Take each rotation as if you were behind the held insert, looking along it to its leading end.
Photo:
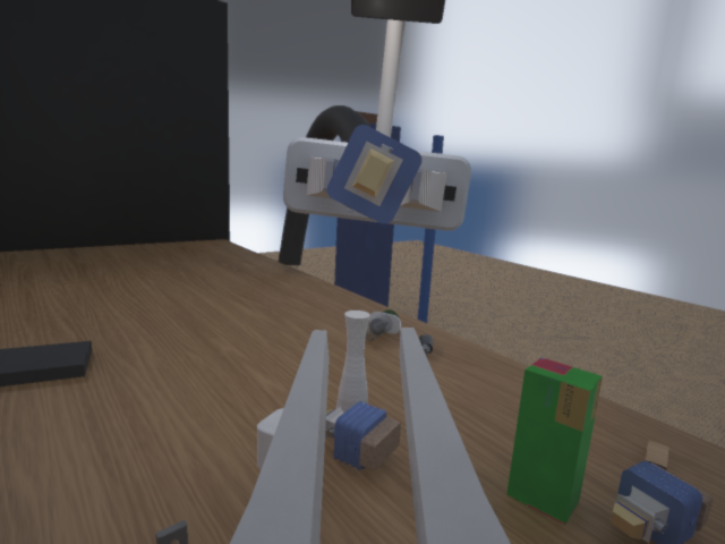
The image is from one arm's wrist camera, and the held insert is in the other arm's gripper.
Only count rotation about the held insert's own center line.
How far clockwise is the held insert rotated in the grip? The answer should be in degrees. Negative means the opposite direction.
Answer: -20
